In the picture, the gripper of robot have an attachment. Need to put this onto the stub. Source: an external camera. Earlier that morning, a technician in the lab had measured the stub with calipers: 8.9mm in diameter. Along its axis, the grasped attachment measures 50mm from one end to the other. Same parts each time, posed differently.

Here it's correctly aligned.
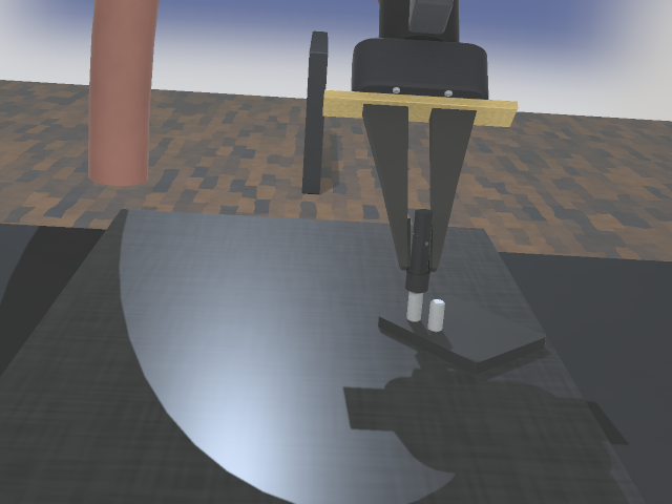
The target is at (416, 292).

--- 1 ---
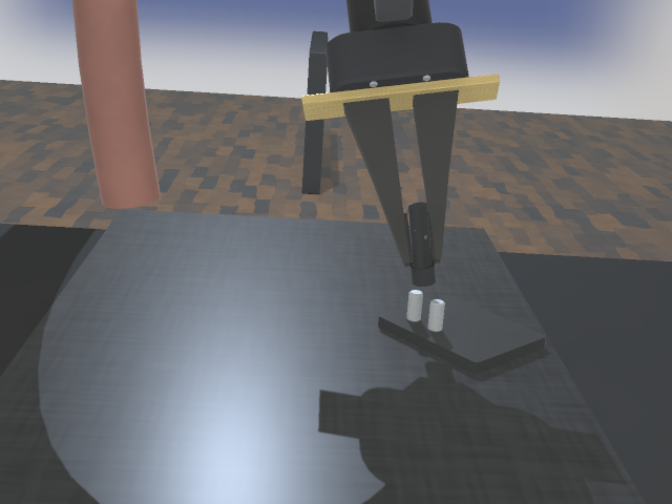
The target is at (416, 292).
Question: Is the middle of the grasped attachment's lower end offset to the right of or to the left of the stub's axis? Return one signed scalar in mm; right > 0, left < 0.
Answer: +4.1
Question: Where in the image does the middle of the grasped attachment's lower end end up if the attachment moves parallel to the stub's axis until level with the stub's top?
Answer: (422, 294)

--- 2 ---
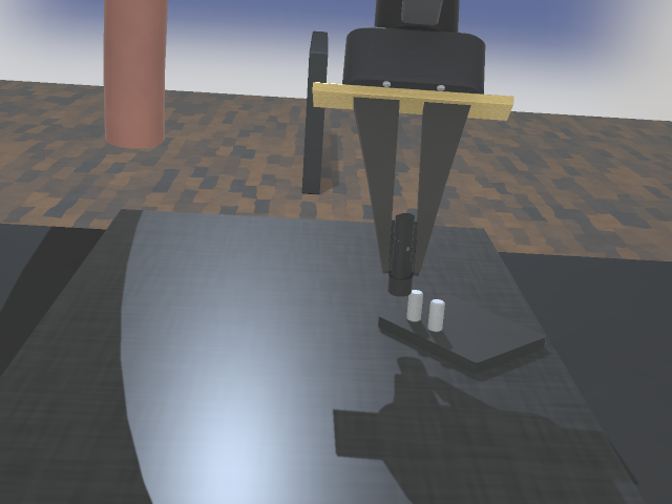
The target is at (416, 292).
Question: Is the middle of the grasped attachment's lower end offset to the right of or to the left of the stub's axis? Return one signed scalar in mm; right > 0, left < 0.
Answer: -10.2
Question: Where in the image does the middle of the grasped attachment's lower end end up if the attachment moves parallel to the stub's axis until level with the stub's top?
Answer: (399, 294)

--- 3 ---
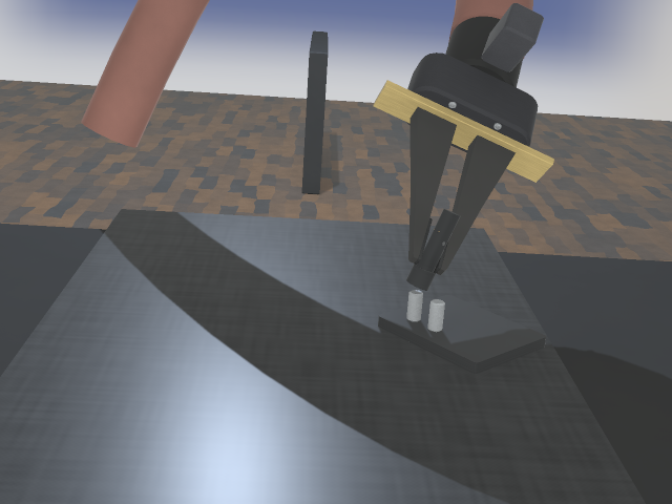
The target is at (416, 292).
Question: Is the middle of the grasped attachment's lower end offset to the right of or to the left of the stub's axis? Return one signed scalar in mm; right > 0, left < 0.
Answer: -0.1
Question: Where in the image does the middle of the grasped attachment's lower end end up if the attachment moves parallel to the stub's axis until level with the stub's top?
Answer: (416, 292)

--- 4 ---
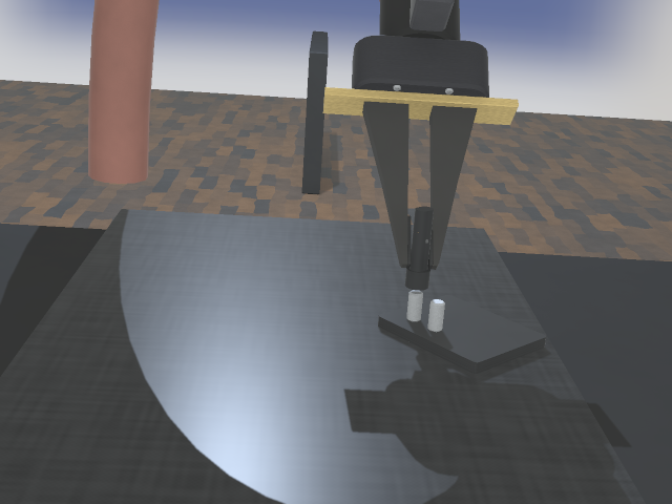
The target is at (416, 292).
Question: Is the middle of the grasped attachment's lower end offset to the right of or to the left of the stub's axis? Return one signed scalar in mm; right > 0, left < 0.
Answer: -0.1
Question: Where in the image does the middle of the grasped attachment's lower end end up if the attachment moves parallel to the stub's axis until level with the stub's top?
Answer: (416, 291)

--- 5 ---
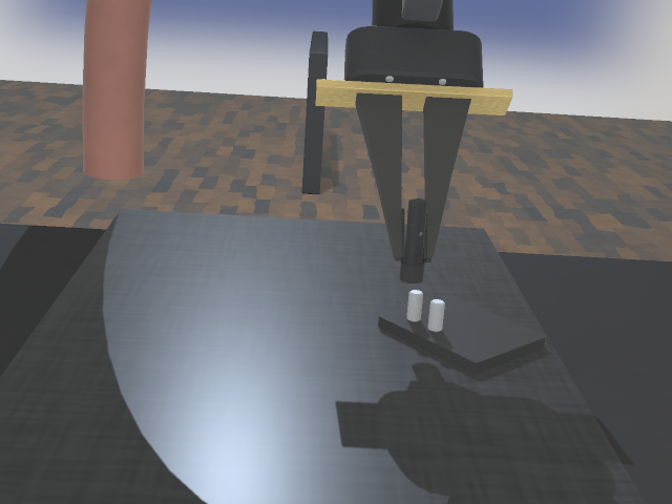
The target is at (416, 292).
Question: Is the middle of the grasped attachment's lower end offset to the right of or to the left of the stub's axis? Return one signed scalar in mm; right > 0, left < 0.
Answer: -3.8
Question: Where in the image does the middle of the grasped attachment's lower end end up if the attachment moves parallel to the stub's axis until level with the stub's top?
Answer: (409, 294)

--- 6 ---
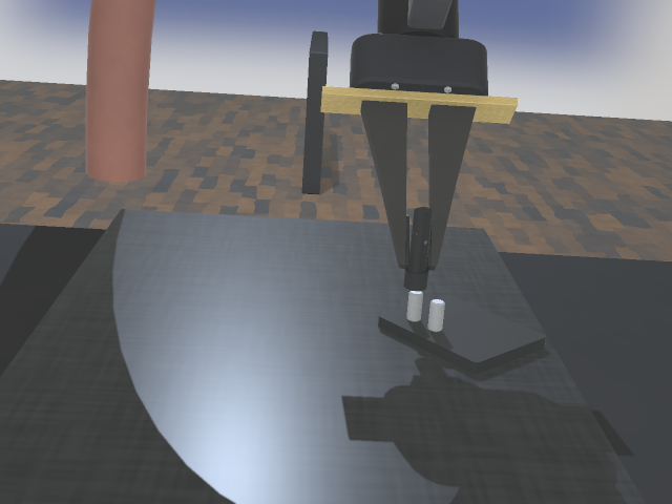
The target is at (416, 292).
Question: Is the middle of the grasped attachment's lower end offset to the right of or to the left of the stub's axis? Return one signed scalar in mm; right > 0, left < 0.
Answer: -1.0
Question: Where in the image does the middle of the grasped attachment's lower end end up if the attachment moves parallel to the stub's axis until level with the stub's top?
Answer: (414, 294)

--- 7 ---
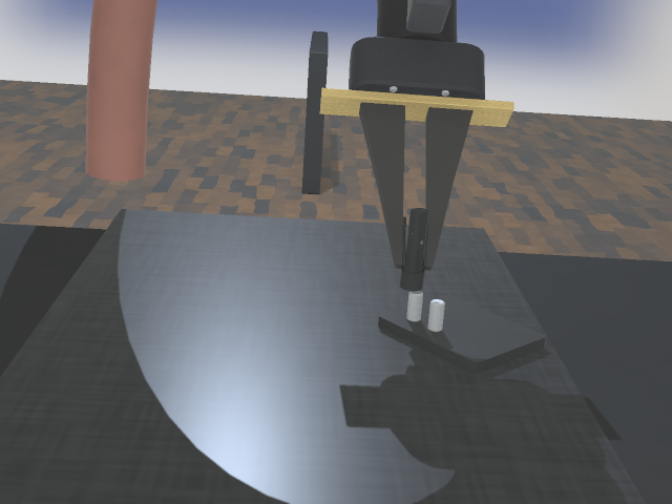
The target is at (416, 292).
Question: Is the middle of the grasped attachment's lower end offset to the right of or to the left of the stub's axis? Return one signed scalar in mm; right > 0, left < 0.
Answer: -3.5
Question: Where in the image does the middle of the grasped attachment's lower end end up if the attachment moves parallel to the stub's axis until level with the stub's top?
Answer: (410, 289)
